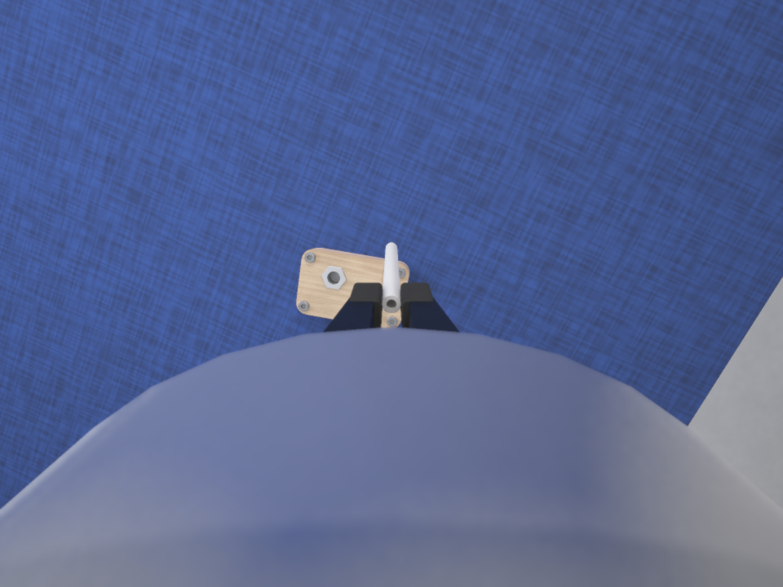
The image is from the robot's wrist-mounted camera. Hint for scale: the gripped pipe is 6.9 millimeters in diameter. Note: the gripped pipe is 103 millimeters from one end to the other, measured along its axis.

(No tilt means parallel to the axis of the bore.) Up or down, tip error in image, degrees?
Up 8°

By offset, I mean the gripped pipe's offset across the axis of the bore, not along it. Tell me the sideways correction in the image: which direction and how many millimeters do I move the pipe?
Left, 37 mm

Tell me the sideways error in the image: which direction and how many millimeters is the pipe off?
Right, 37 mm

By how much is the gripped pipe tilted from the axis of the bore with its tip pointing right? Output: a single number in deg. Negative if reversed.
-4

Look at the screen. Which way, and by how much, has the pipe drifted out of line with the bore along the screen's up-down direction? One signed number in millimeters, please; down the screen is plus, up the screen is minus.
-19 mm

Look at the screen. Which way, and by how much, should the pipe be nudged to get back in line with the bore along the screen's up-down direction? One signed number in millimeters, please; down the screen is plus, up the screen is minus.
+19 mm

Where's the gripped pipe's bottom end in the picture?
(391,248)

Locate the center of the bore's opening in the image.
(333,277)

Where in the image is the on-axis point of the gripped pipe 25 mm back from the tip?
(391,257)

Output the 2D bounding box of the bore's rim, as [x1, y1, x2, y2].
[327, 271, 340, 284]

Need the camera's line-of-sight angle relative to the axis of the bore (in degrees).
14

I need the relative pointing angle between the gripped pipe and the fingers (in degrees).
0

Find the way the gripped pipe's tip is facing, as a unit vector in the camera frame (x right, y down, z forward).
[0.00, -0.30, 0.95]

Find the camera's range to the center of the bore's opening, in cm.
25.9 cm

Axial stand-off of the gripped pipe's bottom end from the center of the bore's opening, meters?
Can't tell exactly from nearly end-on: roughly 0.002 to 0.029 m. A side view would settle it.

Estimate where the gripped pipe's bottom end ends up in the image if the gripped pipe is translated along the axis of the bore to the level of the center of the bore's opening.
(392,247)

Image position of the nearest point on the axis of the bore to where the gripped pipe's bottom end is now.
(330,279)

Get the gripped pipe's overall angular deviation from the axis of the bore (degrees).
9
